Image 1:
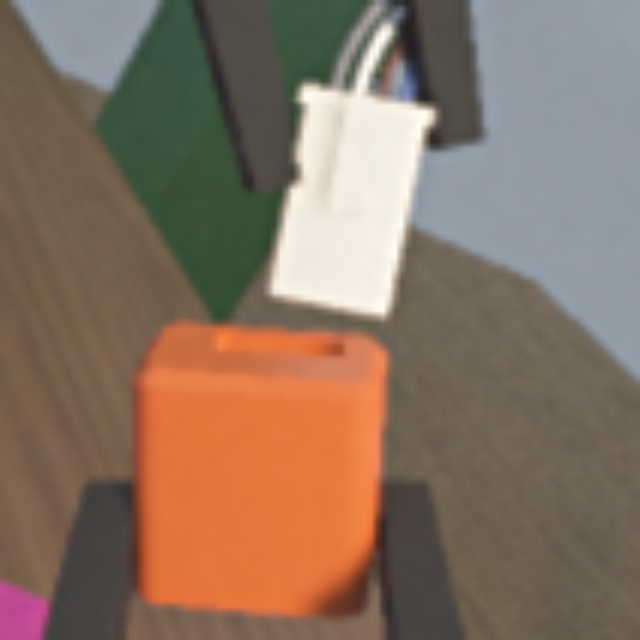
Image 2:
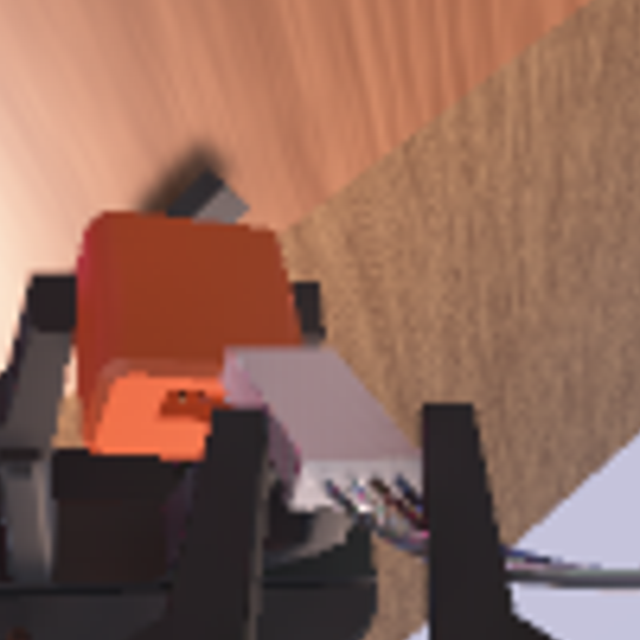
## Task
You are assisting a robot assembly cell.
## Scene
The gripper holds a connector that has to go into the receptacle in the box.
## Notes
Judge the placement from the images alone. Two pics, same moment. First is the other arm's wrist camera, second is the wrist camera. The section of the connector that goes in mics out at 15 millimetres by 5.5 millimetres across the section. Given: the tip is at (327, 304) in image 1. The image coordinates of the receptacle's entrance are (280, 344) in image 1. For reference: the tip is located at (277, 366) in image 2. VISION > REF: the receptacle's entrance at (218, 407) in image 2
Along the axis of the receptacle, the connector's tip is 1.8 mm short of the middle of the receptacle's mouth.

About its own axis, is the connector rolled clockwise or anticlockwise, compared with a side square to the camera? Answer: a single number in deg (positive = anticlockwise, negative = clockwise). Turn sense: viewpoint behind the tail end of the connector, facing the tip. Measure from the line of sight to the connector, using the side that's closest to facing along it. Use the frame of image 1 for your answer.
-3
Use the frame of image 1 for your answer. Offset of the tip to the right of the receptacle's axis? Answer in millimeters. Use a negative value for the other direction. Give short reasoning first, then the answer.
Tip at (327, 304), receptacle at (280, 344)
Gap along the axis ≈ 1.8 mm
Pushed straight in, it lands at (327, 318)
Its miss has a component of 45.4 px to the right
Scale that way ≈ 8.02 px/mm
Offset = 45.4 / 8.02 = 5.7 mm
Final answer: 5.7
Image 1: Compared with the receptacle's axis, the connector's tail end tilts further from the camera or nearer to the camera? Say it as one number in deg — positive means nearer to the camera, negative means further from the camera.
-18
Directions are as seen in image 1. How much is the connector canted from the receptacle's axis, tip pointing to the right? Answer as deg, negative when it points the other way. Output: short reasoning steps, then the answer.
Tip at (327, 304)
20 mm back along its center line: (358, 151)
If it were straight, that would be at (334, 150)
The difference has a component of 25.0 px to the right
At about 8.0 px/mm, that's 25.0 / 8.0 = 3.1 mm
Its tail end leans asin(3.1 / 20) = 9° that way, so its tip points to the left
Final answer: -9
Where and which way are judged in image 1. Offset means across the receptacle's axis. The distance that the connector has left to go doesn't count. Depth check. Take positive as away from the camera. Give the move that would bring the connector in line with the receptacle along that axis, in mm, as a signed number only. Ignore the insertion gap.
-10.3
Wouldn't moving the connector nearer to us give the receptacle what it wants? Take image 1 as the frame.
Yes
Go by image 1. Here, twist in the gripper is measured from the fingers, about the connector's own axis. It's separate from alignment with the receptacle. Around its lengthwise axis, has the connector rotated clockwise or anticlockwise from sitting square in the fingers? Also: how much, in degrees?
clockwise, 15°
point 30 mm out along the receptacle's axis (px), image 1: (288, 97)
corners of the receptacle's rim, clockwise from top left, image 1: (221, 332), (345, 340), (342, 357), (214, 349)
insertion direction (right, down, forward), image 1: [-0.03, 0.94, 0.33]
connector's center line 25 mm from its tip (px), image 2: (358, 475)
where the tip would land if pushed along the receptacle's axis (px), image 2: (275, 355)
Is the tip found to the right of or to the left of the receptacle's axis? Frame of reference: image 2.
right
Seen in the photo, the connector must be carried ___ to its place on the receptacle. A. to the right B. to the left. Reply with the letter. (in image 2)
B
